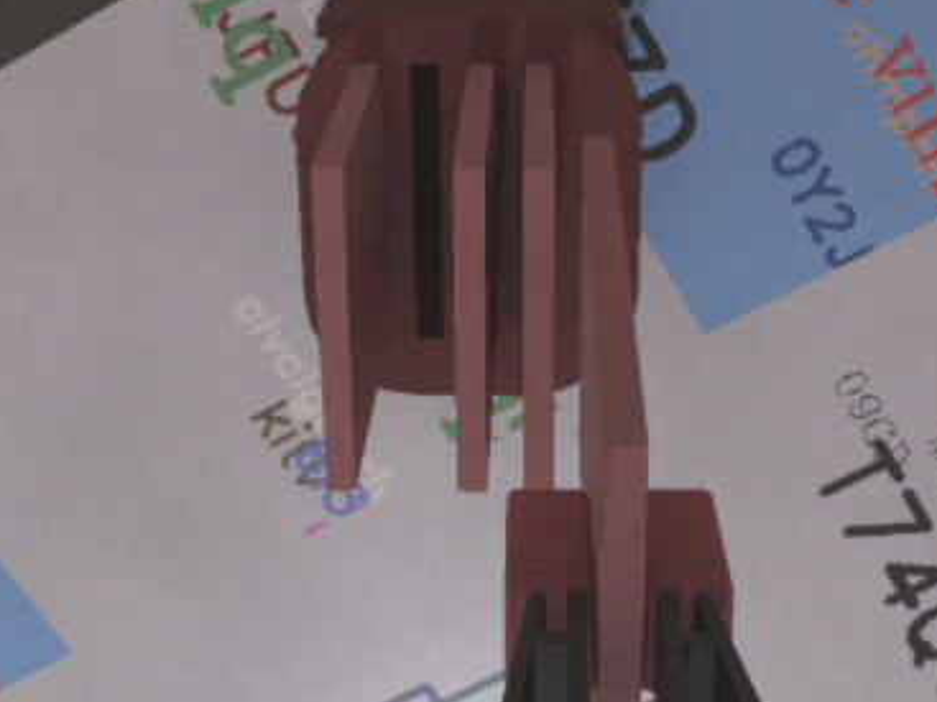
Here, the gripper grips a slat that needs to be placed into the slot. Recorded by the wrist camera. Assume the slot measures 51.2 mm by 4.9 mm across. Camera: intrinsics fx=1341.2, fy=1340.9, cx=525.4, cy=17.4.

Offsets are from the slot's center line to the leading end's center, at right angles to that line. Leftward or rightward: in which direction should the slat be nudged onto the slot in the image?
Leftward
